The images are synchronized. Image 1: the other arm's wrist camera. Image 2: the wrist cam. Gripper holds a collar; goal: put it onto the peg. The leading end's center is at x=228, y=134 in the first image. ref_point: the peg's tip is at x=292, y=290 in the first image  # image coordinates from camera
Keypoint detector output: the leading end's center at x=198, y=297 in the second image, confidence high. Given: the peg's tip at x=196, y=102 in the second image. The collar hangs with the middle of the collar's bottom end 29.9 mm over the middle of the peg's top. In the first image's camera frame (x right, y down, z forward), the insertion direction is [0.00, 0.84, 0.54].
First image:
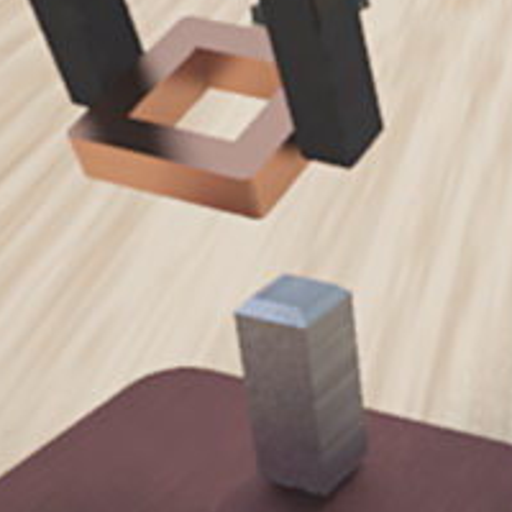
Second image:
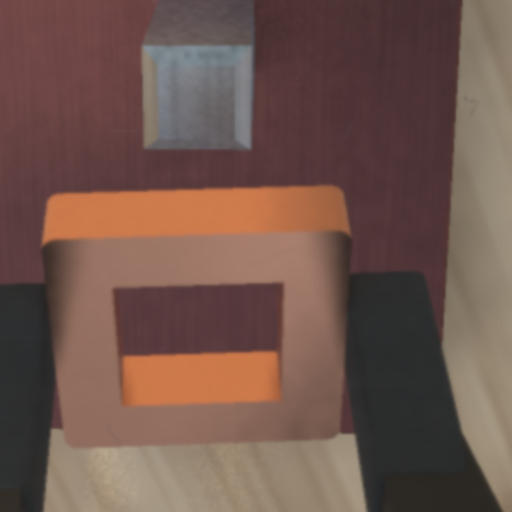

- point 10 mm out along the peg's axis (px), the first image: x=284, y=231
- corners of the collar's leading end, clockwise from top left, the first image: x=197, y=55, x=369, y=93, x=262, y=224, x=80, y=177
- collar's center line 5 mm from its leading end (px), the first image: x=218, y=104
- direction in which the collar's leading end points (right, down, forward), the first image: [0.06, 0.64, 0.76]
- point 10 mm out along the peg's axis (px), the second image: x=191, y=128
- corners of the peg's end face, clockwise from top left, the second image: x=157, y=65, x=234, y=66, x=234, y=139, x=158, y=138
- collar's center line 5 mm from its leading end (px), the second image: x=199, y=331
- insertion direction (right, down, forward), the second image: [0.03, -0.32, 0.95]
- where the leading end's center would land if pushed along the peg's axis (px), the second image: x=210, y=194
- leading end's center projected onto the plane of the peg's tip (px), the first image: x=256, y=325

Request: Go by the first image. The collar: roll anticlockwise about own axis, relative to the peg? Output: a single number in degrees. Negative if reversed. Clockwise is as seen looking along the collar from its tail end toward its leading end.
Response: 1

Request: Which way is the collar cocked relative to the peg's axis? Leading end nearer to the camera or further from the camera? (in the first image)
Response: further

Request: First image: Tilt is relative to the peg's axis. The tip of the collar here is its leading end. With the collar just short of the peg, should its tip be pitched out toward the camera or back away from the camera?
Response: Out toward the camera

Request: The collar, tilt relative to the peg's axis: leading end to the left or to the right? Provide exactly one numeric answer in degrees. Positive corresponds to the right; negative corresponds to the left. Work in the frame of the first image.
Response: 8

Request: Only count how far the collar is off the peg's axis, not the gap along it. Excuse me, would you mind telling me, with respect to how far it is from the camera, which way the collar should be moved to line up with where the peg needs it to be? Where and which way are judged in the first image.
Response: Farther from the camera

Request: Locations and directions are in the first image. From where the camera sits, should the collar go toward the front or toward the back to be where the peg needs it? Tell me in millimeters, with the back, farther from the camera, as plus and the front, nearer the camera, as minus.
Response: +10.5 mm

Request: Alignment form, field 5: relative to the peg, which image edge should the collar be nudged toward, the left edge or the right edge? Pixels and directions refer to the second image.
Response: Left edge

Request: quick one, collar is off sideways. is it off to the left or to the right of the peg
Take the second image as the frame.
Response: to the right
